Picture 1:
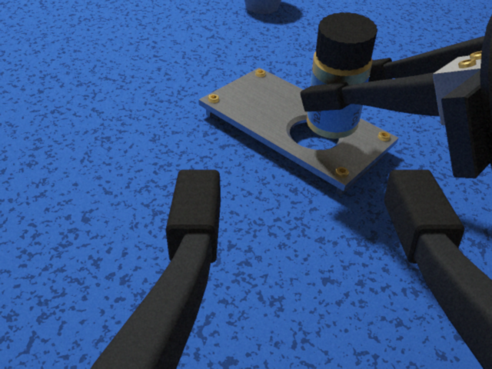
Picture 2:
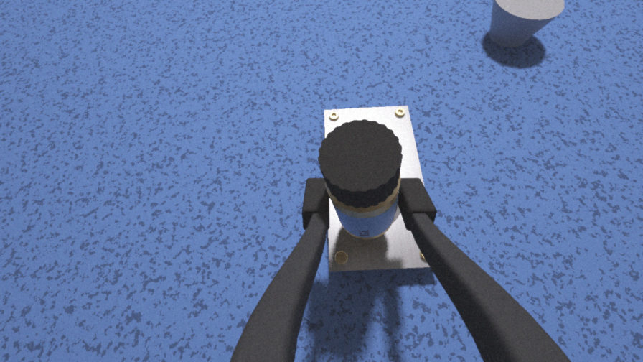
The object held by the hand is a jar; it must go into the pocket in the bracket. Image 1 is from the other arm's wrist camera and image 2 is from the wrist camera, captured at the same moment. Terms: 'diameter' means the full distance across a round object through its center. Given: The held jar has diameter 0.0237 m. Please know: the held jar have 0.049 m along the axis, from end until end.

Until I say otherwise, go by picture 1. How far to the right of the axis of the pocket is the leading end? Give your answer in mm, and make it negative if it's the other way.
7

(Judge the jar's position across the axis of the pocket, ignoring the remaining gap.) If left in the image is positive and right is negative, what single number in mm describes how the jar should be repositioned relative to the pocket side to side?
+7 mm

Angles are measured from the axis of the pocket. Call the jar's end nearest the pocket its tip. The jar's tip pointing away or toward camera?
away

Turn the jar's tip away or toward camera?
toward

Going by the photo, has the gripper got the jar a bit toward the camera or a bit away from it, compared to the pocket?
A bit toward the camera, 10 mm.

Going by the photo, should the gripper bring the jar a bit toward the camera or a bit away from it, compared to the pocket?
A bit away from the camera, 10 mm.

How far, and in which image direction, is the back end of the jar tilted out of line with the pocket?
3° to the left

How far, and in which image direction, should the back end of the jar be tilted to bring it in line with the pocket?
3° to the right
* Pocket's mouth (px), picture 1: (314, 131)
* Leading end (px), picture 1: (332, 124)
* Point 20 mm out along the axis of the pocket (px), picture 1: (321, 97)
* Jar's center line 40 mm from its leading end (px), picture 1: (344, 48)
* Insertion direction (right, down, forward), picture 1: [-0.06, 0.72, 0.69]
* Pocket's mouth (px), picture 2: (372, 201)
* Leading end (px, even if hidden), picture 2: (366, 213)
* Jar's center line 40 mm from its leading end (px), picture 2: (361, 169)
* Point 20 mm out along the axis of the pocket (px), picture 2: (377, 183)
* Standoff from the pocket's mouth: 13 mm
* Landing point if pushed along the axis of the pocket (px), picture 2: (363, 222)
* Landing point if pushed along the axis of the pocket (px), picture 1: (327, 146)
